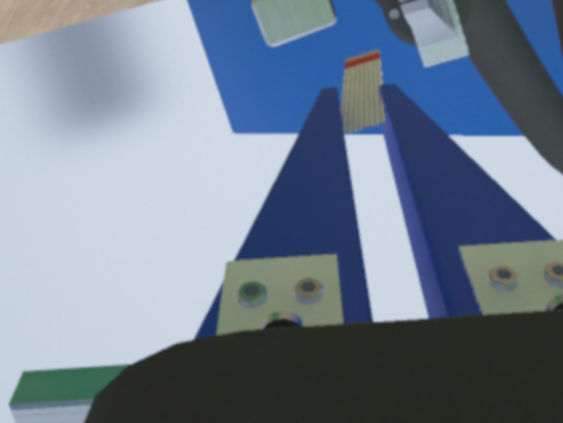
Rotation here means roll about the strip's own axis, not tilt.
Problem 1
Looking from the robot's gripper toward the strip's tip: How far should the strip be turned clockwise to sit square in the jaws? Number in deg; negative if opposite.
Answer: 16
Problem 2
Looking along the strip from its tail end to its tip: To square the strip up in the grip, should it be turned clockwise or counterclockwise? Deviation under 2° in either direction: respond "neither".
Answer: clockwise
